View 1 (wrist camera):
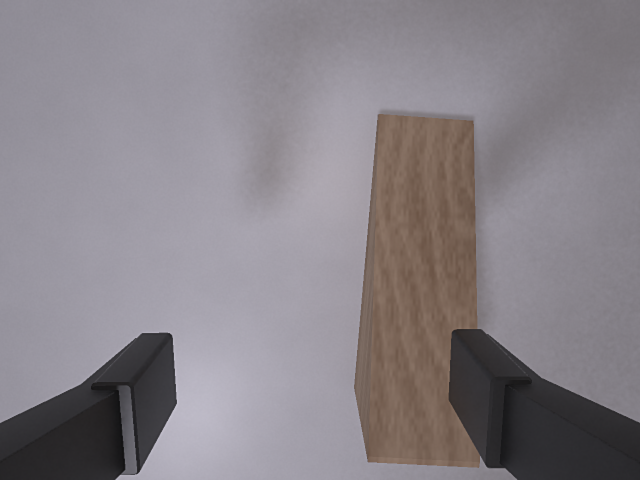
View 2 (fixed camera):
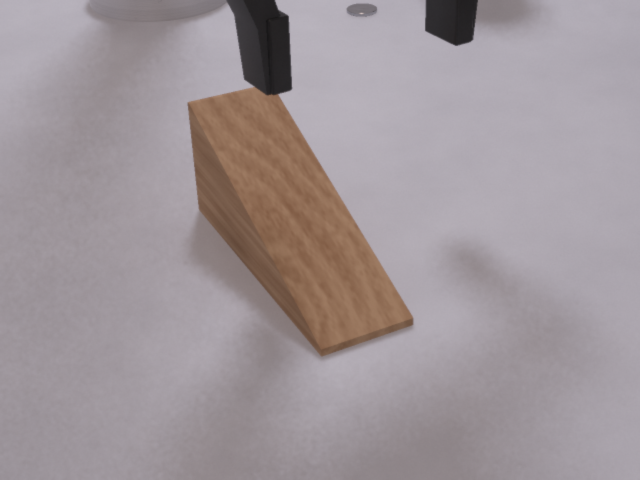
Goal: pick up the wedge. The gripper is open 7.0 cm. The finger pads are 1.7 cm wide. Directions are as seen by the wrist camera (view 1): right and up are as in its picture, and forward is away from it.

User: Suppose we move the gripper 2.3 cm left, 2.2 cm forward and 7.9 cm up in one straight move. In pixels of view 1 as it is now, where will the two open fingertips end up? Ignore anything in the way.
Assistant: (120, 86) and (352, 85)

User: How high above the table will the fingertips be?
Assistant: 3.2 cm

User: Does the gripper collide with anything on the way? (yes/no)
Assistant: no

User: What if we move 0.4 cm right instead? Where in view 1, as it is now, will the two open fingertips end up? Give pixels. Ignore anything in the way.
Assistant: (192, 369) and (466, 365)

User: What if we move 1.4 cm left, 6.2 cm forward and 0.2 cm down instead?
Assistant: (189, 329) and (370, 327)
